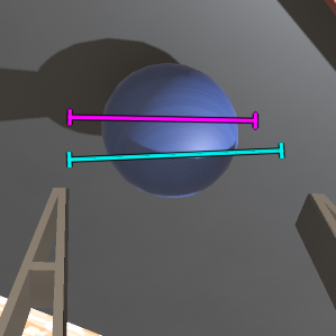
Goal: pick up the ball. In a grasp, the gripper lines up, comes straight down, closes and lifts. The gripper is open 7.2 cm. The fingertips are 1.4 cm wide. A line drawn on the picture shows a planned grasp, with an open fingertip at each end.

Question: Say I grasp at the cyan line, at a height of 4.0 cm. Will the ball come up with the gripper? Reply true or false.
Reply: true
